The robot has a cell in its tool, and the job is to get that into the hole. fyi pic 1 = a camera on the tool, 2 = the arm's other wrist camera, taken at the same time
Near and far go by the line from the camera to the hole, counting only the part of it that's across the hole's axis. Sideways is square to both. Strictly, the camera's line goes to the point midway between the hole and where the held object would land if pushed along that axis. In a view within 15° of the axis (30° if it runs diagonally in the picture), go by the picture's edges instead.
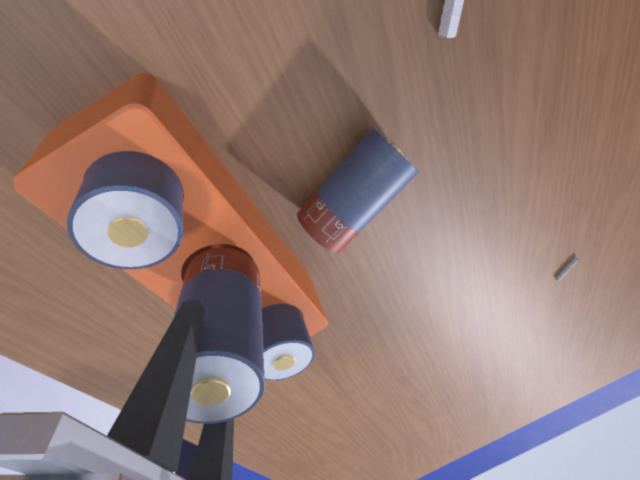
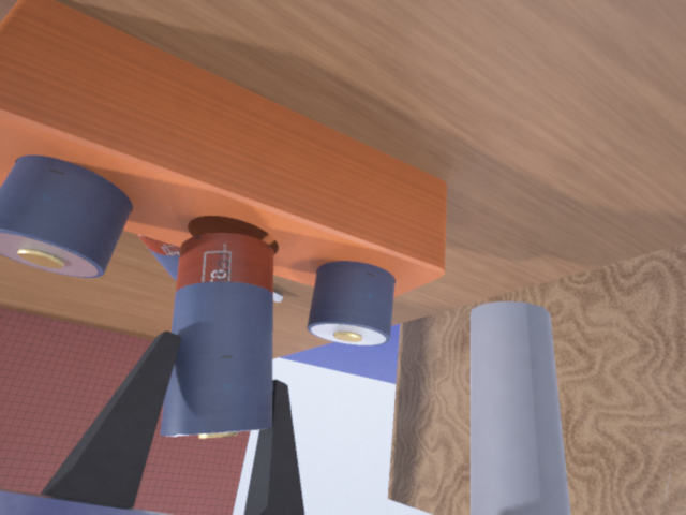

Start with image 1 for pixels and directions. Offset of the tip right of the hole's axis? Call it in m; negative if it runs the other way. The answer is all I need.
+0.0016
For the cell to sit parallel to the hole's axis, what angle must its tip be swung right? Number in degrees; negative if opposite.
-7.5
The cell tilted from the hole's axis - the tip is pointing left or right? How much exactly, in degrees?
7.5° right
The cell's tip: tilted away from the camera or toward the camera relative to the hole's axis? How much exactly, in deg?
8.7° away
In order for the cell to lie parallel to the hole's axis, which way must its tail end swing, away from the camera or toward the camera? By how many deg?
8.7° away
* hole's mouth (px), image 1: [219, 272]
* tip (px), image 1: [223, 278]
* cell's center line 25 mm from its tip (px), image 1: [219, 314]
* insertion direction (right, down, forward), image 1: [-0.29, -0.60, 0.75]
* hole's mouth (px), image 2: [234, 239]
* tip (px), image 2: [228, 251]
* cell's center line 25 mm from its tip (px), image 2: [224, 317]
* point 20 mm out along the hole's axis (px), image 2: [219, 289]
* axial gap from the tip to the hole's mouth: 0.0046 m
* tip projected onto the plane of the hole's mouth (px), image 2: [231, 240]
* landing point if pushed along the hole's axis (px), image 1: [222, 271]
